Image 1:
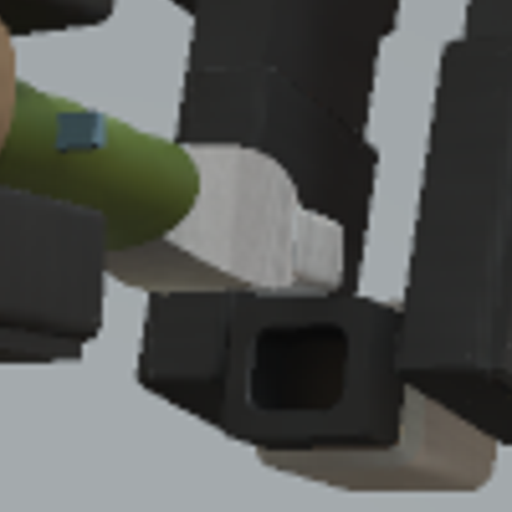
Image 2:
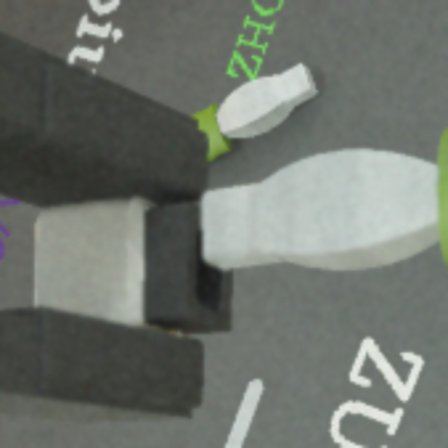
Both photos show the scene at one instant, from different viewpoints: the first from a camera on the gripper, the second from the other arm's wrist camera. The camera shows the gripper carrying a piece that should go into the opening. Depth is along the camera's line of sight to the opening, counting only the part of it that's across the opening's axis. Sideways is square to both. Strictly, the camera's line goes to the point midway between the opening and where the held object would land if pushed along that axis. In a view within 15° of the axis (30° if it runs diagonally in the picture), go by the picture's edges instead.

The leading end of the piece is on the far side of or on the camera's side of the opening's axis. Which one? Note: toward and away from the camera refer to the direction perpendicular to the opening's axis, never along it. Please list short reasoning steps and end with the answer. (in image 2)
Image 2: tip at (213, 231), opening at (211, 269)
Image 1: tip at (301, 260), opening at (295, 368)
Let g be the gap along the axis, d the offset away from image 2's camera, and s the offset downward in image 2
s ≈ -4.6 mm
In image 2 it looks 0.7 mm out along the axis: 0.88 g + 0.48 d + 0.01 s = 0.7
In image 1 it looks -9.0 mm across the axis (down is positive): 0.85 d + 0.53 s = -9.0
Solving: g = 5.1 mm, d = -7.7 mm
Answer: camera's side

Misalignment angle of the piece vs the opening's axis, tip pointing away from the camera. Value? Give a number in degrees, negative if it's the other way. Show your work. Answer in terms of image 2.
If it were straight, the piece would be seen about 62° from end-on
It's seen about 65° from end-on
Its back end leans 65 - 62 = 3° away from the camera, so its tip points towards the camera
Answer: -3

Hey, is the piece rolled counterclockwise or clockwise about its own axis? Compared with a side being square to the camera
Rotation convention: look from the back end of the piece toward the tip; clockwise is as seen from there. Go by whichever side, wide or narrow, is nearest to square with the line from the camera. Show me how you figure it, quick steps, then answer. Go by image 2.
Across its tip, its midline runs from (213, 197) to (214, 264)
Square to the camera, that would run from (209, 196) to (218, 265)
So it's rolled about 15° clockwise
Answer: clockwise

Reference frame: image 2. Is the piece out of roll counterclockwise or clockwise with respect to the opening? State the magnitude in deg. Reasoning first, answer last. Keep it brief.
Across its tip, its midline runs from (213, 197) to (214, 264)
Matched to the opening, that would run from (213, 197) to (214, 264)
So it's rolled about 0°
Answer: 0°
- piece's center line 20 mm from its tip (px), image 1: (181, 216)
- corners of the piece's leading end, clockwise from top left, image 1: (263, 229), (345, 224), (340, 291), (258, 295)
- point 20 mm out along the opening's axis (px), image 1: (171, 323)
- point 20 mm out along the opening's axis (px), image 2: (351, 256)
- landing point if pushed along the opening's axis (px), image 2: (178, 234)
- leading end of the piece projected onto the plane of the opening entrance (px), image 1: (330, 273)
